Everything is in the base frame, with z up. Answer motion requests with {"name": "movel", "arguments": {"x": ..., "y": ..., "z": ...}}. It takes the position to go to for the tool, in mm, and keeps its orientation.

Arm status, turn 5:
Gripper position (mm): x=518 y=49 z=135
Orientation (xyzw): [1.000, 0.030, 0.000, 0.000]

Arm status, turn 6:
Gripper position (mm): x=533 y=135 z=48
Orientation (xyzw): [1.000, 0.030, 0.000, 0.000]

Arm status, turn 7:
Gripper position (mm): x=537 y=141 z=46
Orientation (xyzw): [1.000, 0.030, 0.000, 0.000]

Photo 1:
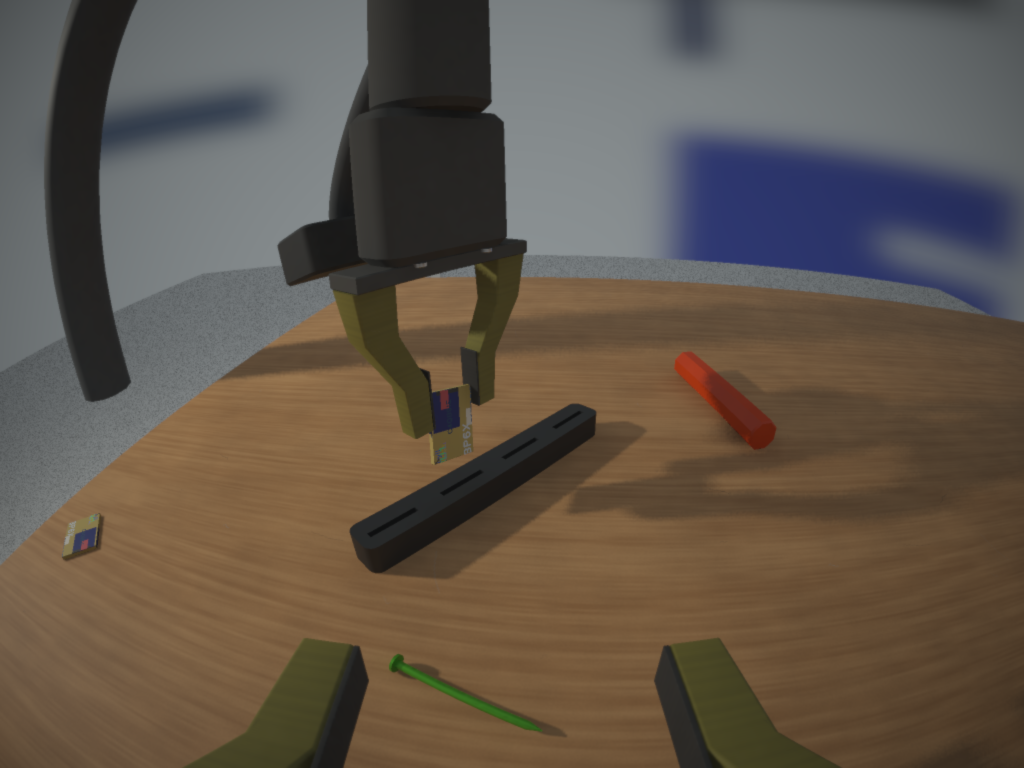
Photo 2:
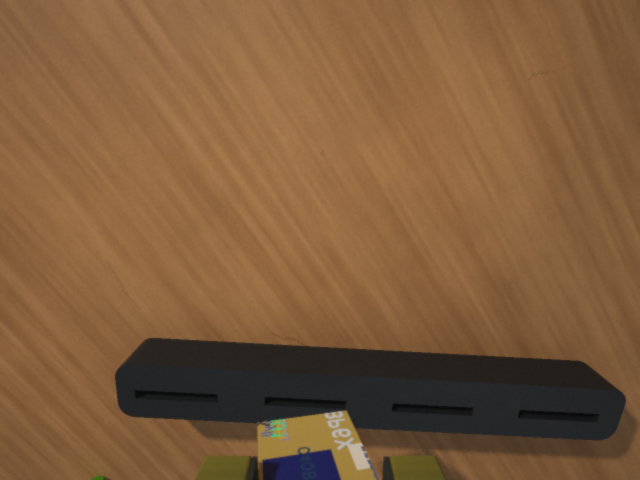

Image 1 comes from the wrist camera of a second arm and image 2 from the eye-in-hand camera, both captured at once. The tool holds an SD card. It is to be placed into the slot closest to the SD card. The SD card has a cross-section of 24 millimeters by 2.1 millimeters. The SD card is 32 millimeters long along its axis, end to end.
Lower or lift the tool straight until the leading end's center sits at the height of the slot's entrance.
{"name": "movel", "arguments": {"x": 537, "y": 141, "z": 34}}
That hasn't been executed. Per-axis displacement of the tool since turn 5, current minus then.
x=19 y=92 z=-89
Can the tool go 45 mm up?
{"name": "movel", "arguments": {"x": 537, "y": 141, "z": 91}}
